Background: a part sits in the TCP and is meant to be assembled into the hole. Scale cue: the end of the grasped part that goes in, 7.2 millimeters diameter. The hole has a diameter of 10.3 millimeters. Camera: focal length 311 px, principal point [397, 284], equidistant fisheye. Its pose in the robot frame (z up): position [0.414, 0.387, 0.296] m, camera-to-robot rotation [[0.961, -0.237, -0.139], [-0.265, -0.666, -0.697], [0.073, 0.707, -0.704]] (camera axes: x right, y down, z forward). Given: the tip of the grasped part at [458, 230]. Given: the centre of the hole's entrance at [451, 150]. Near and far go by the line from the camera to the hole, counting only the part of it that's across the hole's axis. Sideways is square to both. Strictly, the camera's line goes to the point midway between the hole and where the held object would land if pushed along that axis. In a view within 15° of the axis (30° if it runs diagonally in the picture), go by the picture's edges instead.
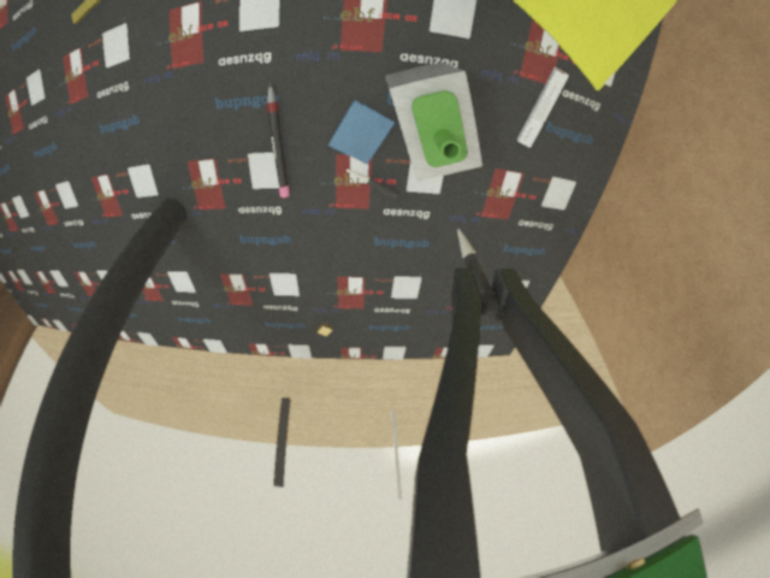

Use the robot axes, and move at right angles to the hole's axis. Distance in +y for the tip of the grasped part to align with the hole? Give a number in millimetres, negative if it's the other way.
27.3
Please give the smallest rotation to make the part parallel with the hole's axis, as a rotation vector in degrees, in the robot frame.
[0, -1, 0]
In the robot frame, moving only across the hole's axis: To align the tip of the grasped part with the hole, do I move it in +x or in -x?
+x
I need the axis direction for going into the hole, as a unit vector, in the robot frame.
[0.00, 0.00, -1.00]
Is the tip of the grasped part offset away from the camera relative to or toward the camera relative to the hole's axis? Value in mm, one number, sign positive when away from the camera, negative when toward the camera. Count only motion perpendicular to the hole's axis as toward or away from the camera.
24.2
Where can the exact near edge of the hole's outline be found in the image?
[447, 144]
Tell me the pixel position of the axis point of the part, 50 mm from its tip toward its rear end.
[485, 296]
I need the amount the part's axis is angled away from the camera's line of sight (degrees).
39°
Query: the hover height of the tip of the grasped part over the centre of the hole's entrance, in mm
46.4 mm
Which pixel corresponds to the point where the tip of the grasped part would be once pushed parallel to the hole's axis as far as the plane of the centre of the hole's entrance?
[442, 190]
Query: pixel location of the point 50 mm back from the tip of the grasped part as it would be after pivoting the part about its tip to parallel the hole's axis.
[483, 296]
